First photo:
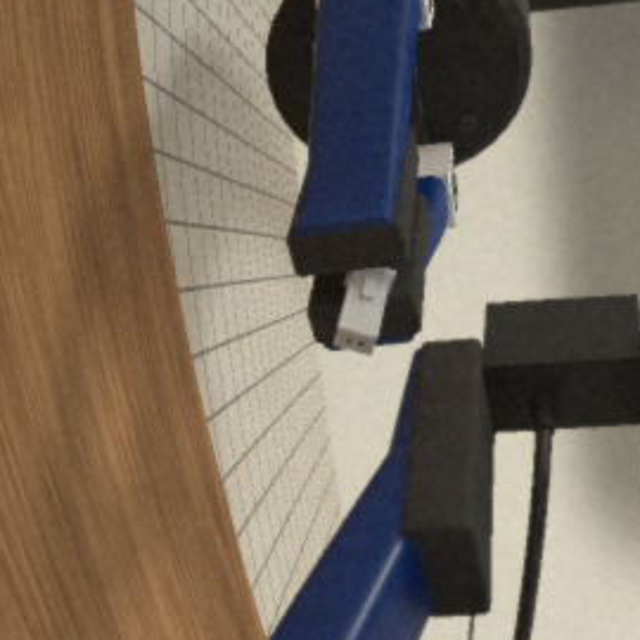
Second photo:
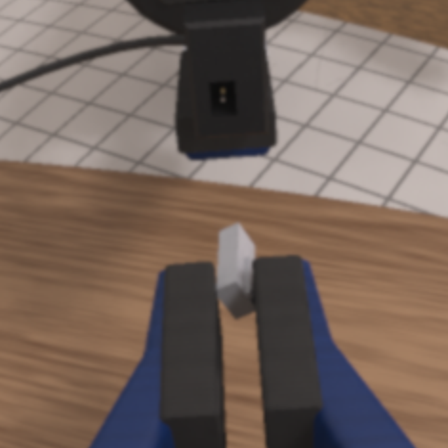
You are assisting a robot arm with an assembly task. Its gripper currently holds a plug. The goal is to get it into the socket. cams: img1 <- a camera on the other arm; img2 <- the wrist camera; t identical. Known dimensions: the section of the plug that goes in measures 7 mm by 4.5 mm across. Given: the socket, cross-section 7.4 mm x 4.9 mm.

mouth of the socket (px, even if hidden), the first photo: [543, 335]
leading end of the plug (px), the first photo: [354, 342]
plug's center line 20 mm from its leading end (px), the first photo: [370, 275]
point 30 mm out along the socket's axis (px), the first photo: [542, 233]
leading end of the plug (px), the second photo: [237, 237]
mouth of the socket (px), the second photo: [223, 99]
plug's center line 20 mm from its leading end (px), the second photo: [235, 300]
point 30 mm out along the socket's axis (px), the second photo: [225, 184]
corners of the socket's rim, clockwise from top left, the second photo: [208, 82], [235, 80], [237, 115], [211, 117]
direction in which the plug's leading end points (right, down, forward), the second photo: [-0.03, -0.73, 0.68]
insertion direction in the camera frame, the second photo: [-0.08, -0.73, 0.68]
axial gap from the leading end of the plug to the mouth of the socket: 1 mm
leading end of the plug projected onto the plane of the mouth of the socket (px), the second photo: [237, 234]
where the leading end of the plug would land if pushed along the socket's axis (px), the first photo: [354, 346]

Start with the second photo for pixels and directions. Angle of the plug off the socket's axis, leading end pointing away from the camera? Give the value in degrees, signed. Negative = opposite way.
0

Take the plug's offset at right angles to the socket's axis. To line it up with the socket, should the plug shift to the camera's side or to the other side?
the camera's side

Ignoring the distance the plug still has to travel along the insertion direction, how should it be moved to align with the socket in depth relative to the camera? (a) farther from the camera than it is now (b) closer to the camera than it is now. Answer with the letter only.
b

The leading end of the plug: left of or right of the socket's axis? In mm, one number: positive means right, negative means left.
+2

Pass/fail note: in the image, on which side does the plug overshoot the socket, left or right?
Right

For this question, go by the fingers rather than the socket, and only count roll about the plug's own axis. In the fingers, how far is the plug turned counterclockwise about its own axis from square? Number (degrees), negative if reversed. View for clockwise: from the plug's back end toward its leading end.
+26

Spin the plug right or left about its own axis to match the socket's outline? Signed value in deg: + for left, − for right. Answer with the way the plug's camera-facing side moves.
-26

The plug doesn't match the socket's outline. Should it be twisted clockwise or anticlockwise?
clockwise
